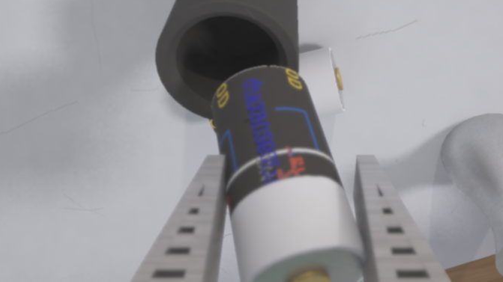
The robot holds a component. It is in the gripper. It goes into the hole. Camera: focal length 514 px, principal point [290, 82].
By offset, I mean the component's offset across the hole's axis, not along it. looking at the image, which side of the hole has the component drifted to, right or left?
right
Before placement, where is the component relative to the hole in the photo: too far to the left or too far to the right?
It's too far to the right.
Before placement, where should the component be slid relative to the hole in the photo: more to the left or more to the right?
It should be slid more to the left.
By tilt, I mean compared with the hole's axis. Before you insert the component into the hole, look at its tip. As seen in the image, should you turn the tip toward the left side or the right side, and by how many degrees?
The right side, 14.6 degrees
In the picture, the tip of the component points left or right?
left
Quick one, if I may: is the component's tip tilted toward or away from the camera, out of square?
Toward
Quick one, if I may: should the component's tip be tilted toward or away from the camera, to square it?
Away
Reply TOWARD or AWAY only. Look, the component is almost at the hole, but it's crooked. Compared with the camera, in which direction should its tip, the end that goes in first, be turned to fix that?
AWAY
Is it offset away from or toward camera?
Away
